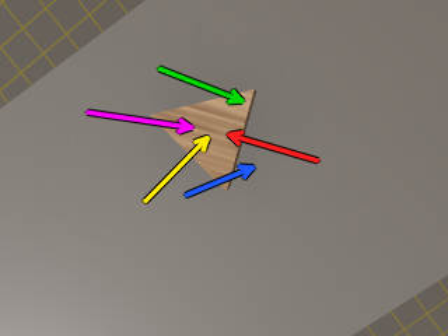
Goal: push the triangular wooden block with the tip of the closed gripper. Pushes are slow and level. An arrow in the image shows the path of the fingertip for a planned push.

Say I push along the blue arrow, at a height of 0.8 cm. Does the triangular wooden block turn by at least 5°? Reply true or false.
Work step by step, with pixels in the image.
The push goes from [186, 195] to [252, 167].
In the image, it goes mostly right.
The center of mass is at [212, 131].
The push's line passes below the center of mass.
Pushing right, below the center of mass, turns it counterclockwise.
Answer: true
